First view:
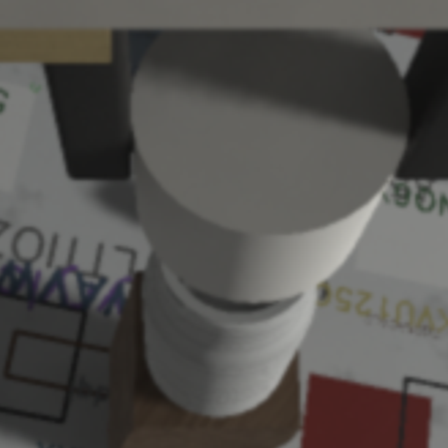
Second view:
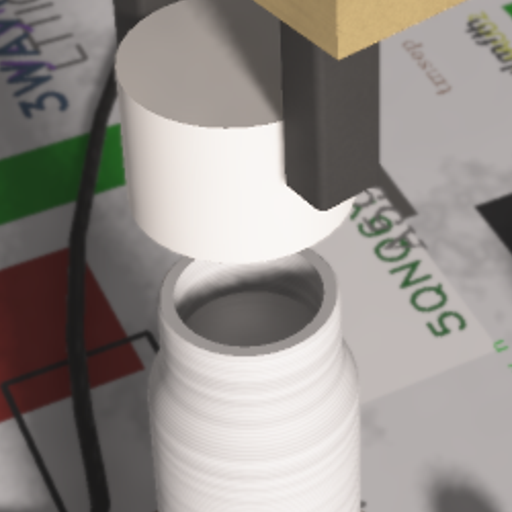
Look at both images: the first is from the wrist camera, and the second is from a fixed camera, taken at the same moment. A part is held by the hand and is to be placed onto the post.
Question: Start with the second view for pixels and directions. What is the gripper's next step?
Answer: It's lined up and straight, so slide it straight on.
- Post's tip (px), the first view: (238, 249)
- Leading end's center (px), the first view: (250, 195)
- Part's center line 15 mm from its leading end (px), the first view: (261, 144)
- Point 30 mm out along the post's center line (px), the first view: (256, 165)
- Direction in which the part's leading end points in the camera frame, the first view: [0.00, 0.28, 0.96]
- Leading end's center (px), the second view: (242, 187)
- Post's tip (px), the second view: (248, 292)
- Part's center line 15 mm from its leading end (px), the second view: (237, 107)
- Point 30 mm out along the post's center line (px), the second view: (240, 140)
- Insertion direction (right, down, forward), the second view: [0.03, 0.87, 0.50]
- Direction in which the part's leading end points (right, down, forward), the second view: [0.03, 0.87, 0.50]
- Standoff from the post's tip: 21.2 mm
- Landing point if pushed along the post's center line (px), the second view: (247, 293)
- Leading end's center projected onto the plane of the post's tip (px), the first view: (238, 250)

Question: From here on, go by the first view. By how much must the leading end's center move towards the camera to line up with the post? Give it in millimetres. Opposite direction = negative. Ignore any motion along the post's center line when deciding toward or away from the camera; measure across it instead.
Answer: -0.2

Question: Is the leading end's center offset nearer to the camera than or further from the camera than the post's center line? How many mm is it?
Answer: 0.2 mm nearer
